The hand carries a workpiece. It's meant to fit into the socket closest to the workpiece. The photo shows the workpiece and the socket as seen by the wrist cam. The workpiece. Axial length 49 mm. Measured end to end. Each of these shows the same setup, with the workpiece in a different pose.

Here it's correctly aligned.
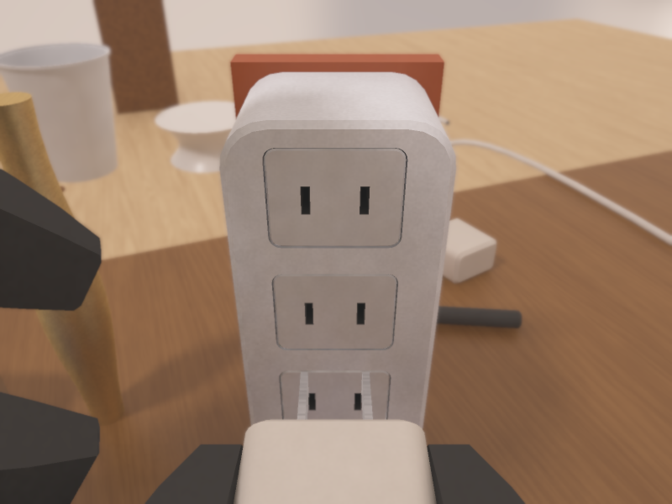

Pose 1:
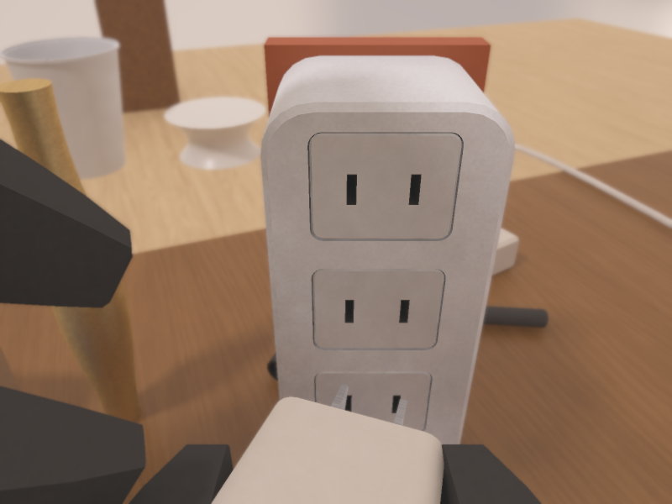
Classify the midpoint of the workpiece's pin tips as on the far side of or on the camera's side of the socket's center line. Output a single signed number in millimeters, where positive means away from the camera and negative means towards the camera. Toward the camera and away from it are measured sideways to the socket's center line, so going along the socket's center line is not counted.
10.4
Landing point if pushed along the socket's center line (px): (367, 345)
